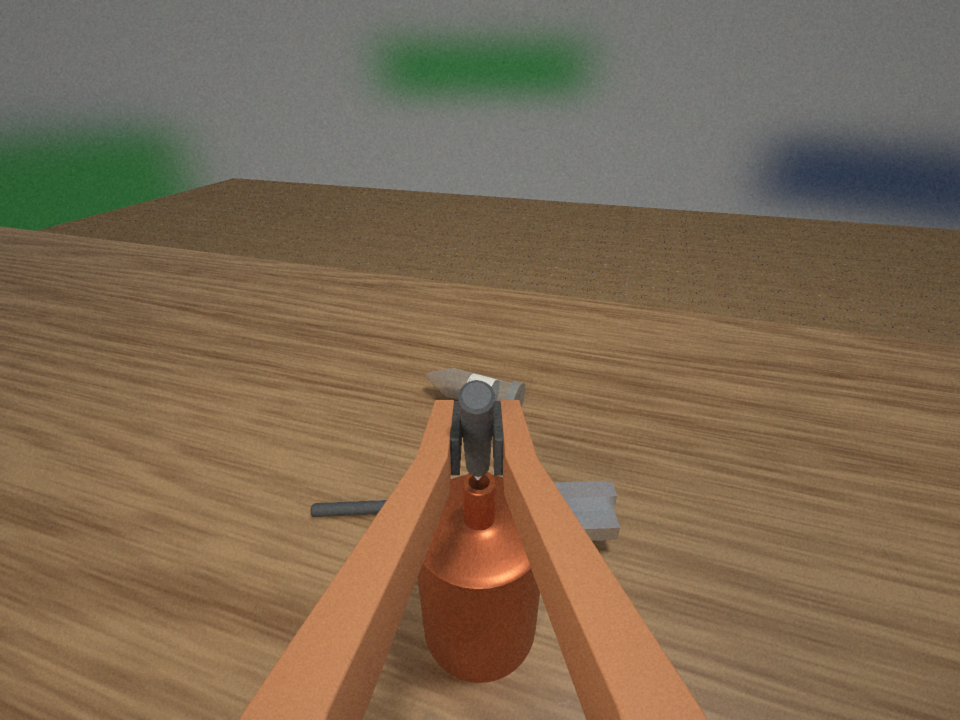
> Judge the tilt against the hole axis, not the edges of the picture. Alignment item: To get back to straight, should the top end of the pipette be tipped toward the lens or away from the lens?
The top end should be tipped 30° away from the lens.

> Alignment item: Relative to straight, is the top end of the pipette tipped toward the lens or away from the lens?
The top end is tipped 30° toward the lens.

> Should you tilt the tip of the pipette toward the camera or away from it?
toward
